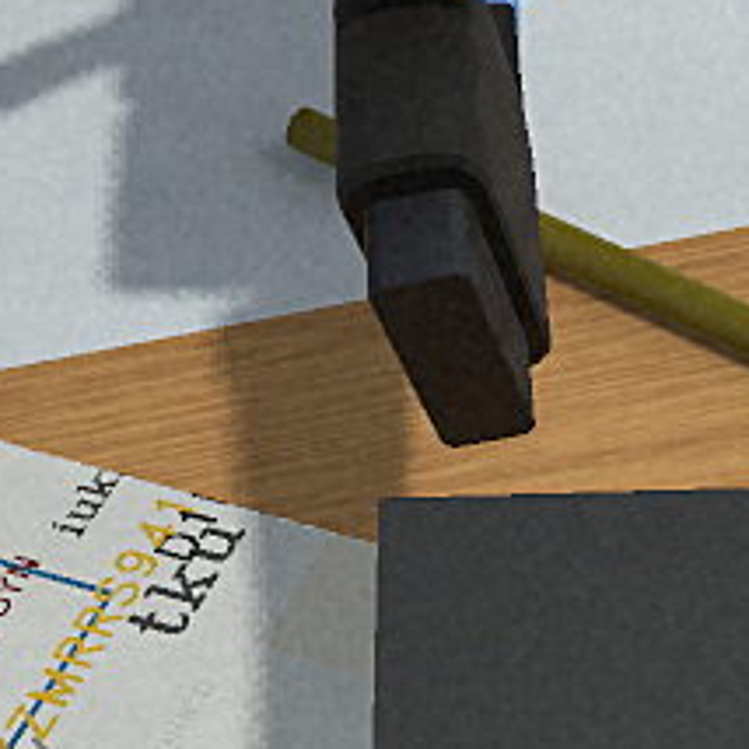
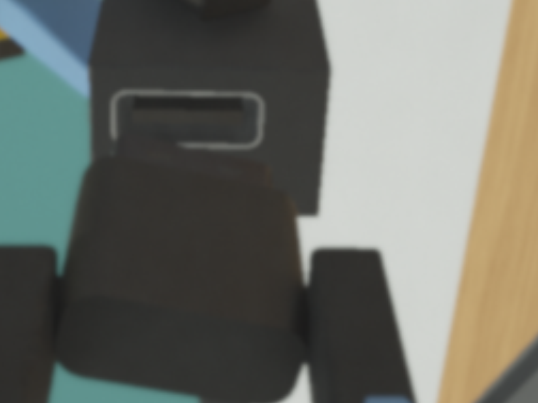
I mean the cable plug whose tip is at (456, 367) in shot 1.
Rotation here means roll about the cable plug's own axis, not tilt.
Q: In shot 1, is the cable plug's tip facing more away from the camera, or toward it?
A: Toward

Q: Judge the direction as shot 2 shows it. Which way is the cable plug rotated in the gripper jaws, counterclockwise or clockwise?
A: Clockwise
